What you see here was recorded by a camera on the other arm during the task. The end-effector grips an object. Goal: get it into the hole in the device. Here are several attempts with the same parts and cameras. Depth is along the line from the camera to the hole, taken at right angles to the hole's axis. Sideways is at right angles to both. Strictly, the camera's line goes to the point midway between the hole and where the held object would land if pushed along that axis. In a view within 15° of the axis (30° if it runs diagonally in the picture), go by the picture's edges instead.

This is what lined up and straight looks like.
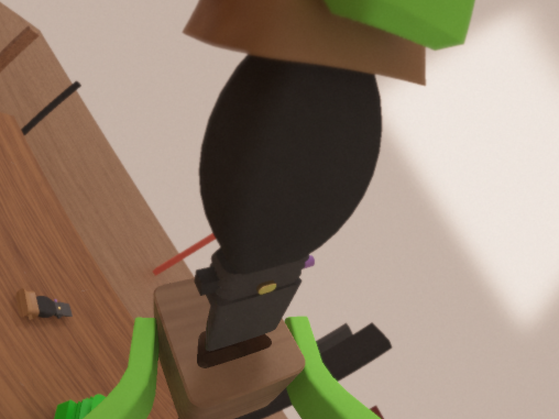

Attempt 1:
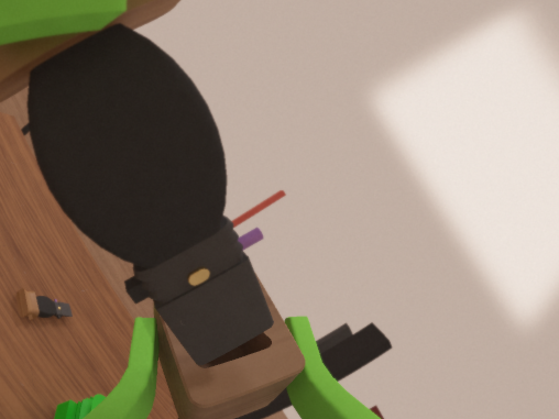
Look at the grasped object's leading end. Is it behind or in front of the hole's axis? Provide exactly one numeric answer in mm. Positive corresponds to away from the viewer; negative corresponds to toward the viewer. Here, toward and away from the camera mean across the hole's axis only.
-5.1

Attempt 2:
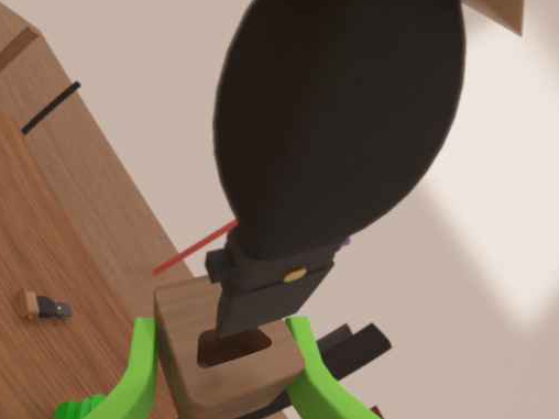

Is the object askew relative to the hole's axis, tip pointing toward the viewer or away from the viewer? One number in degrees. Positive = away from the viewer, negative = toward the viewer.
9

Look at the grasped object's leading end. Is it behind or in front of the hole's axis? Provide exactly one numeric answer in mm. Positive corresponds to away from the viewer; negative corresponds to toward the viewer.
-1.8

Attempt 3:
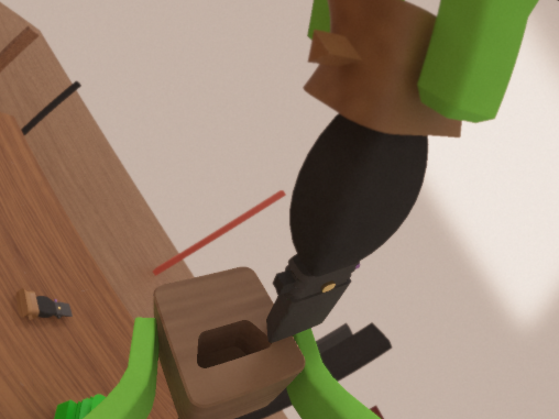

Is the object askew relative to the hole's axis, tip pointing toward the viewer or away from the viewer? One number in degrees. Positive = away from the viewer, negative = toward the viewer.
0

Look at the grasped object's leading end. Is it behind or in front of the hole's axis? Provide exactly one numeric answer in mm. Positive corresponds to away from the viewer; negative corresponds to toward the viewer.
13.3

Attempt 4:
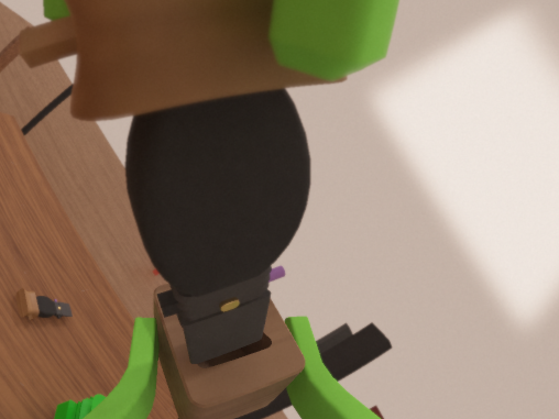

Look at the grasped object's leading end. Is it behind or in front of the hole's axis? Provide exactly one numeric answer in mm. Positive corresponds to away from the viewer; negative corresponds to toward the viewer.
-2.2
